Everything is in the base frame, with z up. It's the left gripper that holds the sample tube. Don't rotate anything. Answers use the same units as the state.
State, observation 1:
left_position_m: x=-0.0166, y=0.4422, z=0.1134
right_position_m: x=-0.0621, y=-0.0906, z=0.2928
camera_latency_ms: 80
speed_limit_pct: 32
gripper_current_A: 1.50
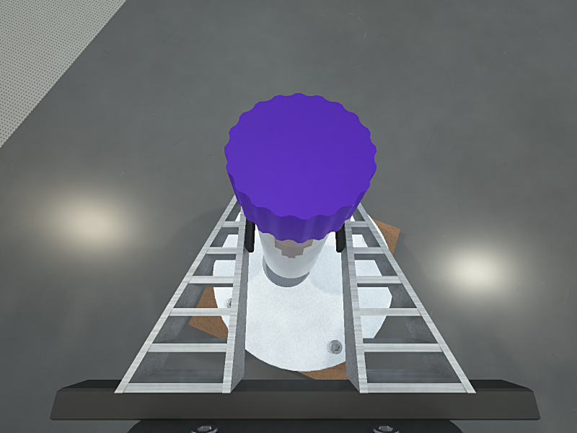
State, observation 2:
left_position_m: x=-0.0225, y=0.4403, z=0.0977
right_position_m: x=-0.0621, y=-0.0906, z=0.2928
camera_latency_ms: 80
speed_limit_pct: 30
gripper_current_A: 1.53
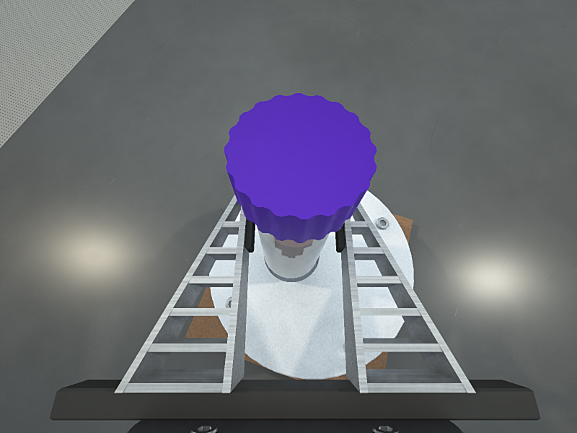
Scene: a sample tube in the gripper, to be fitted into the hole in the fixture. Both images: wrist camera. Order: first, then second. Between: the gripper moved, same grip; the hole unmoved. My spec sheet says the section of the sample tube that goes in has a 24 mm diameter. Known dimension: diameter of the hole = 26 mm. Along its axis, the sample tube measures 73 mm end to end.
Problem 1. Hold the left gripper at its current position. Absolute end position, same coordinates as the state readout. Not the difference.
x=-0.0225, y=0.4403, z=0.0977
